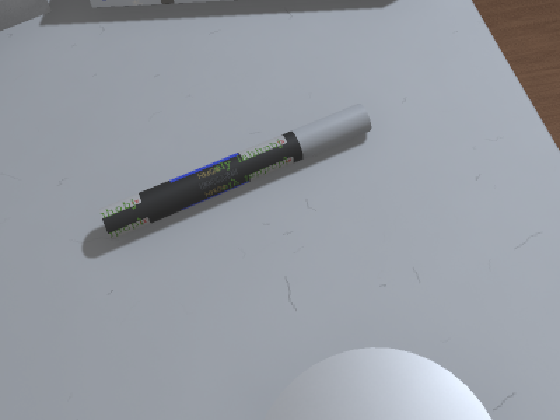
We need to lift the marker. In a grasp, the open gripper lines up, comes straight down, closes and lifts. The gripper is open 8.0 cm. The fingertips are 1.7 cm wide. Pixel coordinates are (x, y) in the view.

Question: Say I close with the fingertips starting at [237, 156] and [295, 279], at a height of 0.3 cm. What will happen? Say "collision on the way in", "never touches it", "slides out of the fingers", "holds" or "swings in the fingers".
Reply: holds
